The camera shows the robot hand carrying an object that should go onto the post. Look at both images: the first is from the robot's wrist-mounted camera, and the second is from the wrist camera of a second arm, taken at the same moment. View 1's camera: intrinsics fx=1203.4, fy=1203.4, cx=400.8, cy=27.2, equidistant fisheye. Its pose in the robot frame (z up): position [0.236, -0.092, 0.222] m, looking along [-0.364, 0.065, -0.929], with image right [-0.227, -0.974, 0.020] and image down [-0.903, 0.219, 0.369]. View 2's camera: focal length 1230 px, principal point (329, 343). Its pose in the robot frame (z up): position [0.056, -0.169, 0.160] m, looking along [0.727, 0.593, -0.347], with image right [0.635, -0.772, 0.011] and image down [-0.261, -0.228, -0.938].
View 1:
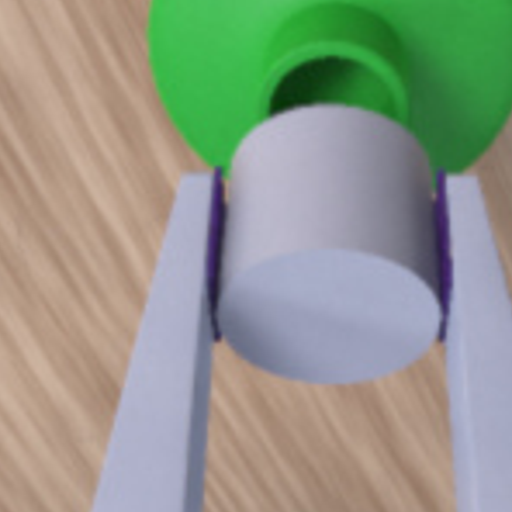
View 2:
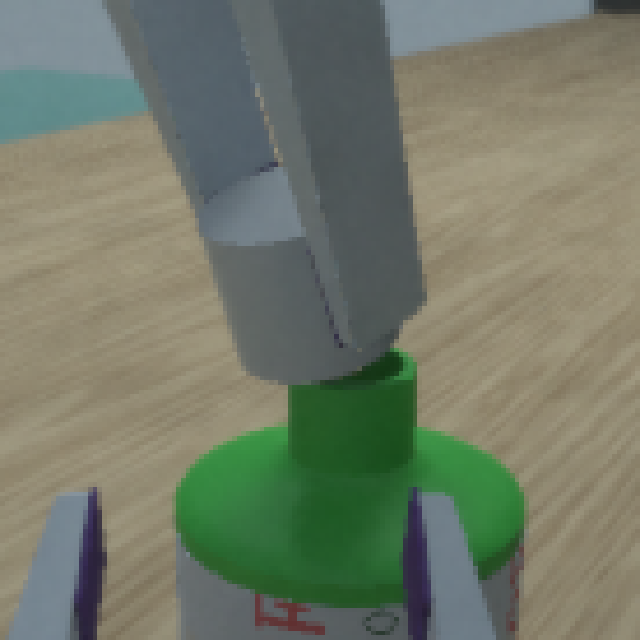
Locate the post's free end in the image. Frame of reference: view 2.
(352, 362)
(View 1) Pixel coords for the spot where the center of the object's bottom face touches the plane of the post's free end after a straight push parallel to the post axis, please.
(332, 157)
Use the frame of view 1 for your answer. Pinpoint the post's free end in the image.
(332, 115)
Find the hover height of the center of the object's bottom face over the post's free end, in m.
0.0047
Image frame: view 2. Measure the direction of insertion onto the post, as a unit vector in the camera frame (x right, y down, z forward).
[-0.01, 0.94, 0.35]
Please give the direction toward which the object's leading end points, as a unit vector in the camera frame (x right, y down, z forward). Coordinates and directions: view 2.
[0.22, 0.84, 0.51]
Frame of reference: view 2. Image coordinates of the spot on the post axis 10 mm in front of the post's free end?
(354, 292)
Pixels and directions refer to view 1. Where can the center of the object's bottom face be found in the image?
(331, 177)
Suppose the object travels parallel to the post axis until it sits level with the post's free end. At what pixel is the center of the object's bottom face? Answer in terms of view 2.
(320, 370)
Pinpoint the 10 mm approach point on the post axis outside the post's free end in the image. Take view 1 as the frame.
(329, 156)
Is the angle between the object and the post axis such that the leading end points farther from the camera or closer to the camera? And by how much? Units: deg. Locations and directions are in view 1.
17° closer
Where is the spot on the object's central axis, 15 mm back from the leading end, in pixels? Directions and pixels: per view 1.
(329, 281)
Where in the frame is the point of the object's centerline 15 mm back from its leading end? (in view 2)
(294, 237)
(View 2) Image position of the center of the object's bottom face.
(320, 337)
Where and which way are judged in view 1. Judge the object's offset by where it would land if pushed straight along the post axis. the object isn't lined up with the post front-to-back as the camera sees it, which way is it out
back, away from the camera
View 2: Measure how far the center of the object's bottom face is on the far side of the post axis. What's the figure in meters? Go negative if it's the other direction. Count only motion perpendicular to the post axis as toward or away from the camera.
-0.0032
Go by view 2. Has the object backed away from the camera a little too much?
No
